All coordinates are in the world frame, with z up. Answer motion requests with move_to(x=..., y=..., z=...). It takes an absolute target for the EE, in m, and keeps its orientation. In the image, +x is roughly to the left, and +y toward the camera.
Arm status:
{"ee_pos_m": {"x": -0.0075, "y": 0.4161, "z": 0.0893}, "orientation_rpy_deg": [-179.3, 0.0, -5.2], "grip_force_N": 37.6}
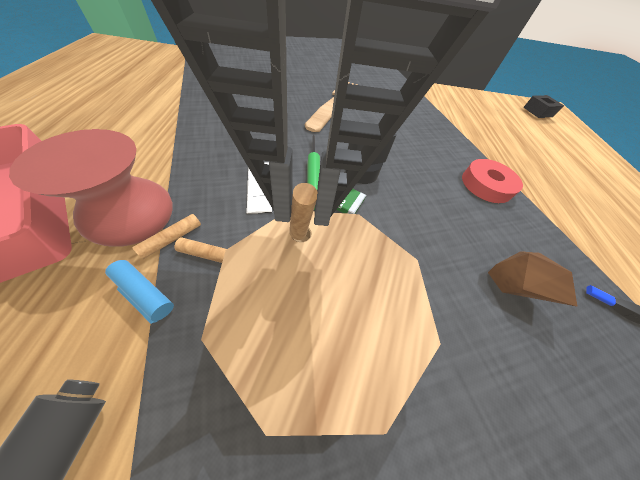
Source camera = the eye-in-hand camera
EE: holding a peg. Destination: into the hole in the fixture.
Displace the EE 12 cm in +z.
move_to(x=-0.0075, y=0.4161, z=0.2093)
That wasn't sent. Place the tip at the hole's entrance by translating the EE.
move_to(x=-0.0090, y=0.4163, z=0.0881)
